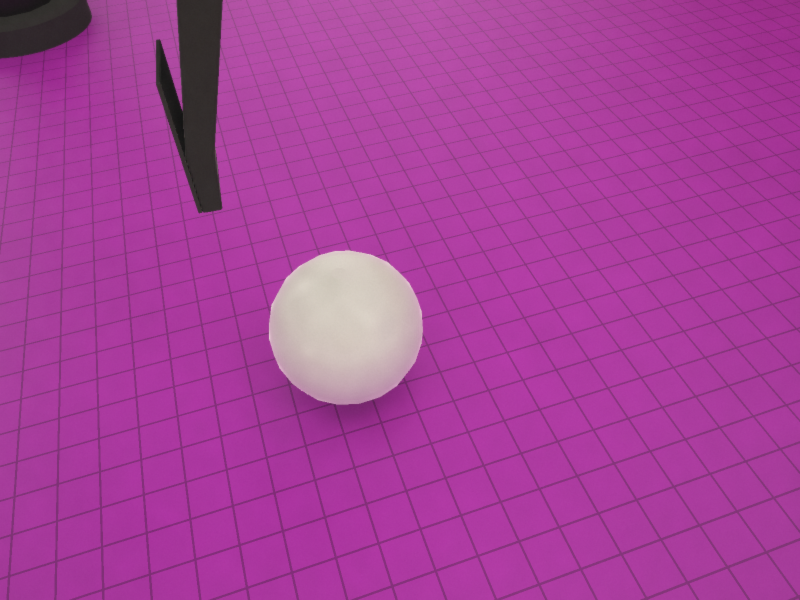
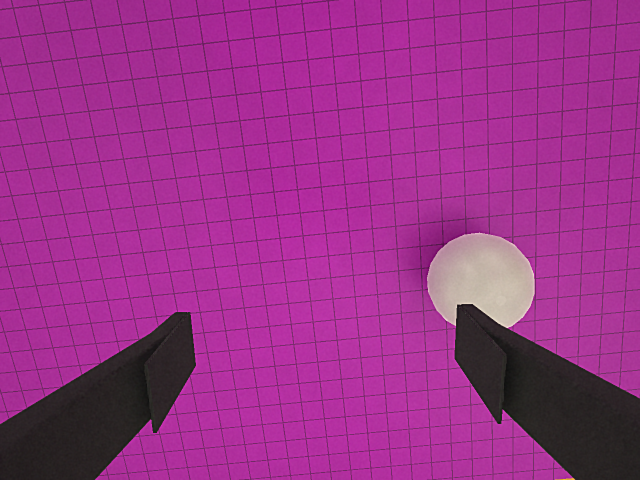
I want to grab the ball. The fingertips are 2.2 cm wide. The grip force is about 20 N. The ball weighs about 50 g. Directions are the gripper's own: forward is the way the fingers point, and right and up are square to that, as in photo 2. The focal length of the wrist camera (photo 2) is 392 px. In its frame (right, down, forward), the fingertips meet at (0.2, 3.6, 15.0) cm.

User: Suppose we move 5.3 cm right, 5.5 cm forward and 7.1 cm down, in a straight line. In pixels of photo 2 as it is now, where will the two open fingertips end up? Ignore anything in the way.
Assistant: (332, 407) and (512, 403)

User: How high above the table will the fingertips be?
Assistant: 3.8 cm

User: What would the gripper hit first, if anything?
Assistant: Nothing

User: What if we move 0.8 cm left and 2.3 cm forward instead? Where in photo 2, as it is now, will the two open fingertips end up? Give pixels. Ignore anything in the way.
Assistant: (192, 315) and (419, 309)

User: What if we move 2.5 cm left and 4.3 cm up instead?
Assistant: (112, 229) and (390, 221)

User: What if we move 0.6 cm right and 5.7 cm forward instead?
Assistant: (239, 289) and (430, 283)

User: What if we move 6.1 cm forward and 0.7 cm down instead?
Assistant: (230, 300) and (416, 294)
